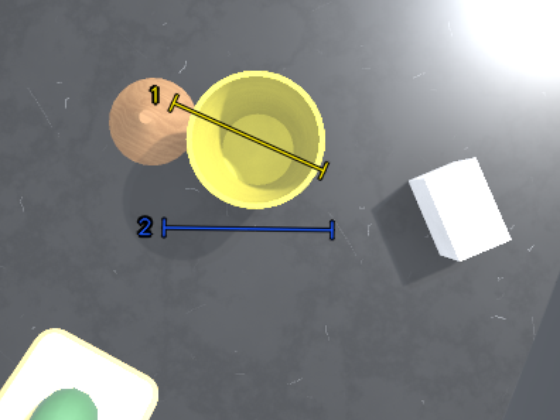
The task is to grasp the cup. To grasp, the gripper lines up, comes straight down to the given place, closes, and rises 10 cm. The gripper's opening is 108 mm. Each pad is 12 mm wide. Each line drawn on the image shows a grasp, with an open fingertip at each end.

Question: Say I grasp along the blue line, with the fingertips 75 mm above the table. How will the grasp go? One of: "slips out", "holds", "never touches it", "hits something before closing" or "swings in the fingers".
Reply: never touches it
